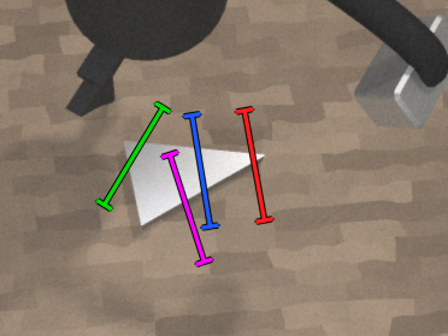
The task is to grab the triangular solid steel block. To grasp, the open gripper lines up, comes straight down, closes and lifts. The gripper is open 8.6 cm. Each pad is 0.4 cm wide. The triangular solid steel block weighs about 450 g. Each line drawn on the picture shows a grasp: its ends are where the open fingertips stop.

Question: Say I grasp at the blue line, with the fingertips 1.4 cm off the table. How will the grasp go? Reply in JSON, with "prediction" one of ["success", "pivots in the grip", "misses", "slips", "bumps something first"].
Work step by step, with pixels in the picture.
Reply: Open fingertips: [191, 115] and [210, 226]
Way in: clear.
The fingers overlap it by 0.3 cm from their tips.
Width at the pads: 3.2 cm
Once gripped, the pads press on it about 20° from head-on.
Weight: about 450 g
Center of mass: [176, 176], 1.8 cm horizontally from the middle of where it's gripped
The pads can hold that.
Answer: {"prediction": "success"}
